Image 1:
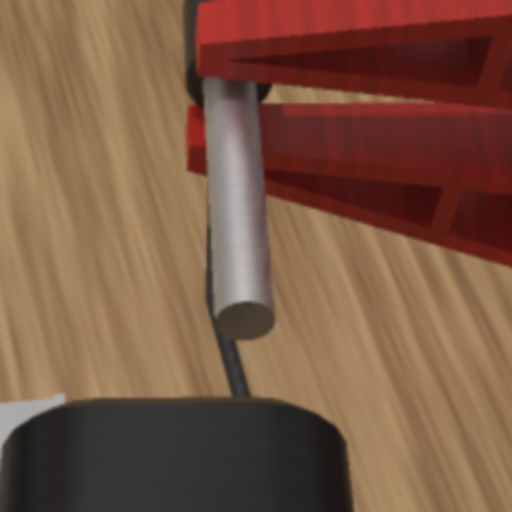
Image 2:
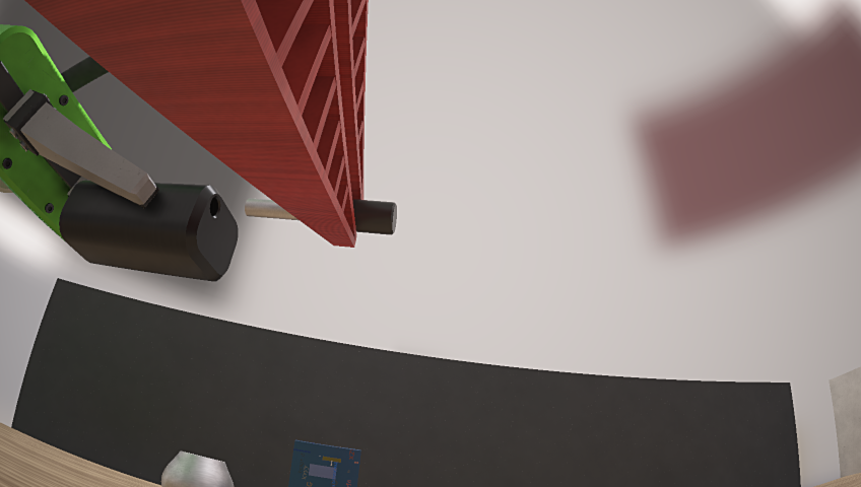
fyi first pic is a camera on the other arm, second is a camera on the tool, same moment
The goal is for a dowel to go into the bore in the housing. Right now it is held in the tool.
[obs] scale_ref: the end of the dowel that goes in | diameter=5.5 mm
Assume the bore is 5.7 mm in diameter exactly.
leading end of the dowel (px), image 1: [245, 321]
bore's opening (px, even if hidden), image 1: [264, 428]
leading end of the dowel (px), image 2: [248, 207]
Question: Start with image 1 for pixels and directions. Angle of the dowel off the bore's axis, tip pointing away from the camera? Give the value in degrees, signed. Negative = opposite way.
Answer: 0
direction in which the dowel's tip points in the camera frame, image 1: [0.03, 0.84, -0.55]
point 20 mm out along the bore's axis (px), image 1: [251, 257]
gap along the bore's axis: 11 mm
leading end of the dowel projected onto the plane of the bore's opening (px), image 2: [218, 205]
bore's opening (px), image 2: [215, 207]
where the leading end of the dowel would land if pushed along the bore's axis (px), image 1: [251, 417]
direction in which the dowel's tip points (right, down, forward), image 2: [-0.99, -0.09, 0.05]
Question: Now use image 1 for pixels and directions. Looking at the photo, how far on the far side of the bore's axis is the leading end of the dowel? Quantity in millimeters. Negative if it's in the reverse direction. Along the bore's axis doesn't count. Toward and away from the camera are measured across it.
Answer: -2
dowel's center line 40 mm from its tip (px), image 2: [378, 217]
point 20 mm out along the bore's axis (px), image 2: [273, 211]
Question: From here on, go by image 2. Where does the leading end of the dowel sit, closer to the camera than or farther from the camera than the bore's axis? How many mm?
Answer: farther, 2 mm
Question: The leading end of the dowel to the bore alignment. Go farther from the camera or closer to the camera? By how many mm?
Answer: closer, 2 mm
